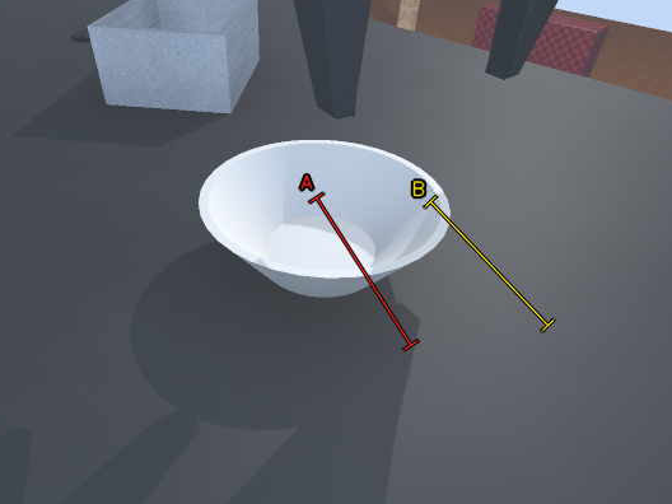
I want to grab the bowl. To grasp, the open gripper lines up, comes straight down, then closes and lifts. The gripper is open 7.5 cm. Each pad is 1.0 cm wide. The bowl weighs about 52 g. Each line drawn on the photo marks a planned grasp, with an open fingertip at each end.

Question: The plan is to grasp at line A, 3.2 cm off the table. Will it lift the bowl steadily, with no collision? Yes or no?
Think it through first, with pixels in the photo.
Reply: Open fingertips: (316, 197) and (410, 345)
Way in: clear.
Between the pads: nothing. They close 0.3 cm short of it.
Answer: No
